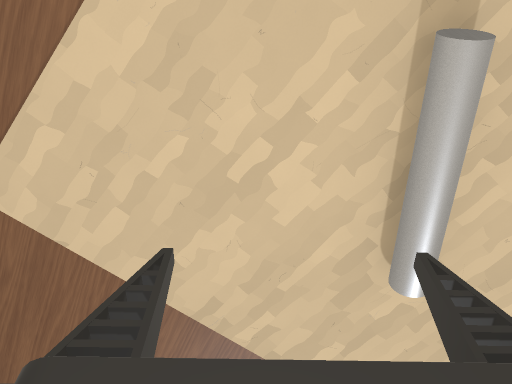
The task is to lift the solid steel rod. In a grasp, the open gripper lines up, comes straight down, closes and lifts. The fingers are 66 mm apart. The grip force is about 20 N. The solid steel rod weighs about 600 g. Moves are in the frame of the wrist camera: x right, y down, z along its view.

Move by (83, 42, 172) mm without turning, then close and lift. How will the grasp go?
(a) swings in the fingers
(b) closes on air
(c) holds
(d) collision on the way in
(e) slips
b

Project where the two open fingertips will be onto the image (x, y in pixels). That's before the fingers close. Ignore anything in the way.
(350, 284) and (452, 286)

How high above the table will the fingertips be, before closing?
6 mm

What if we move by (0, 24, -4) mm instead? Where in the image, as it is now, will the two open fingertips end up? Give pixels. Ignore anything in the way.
(171, 346) and (420, 350)
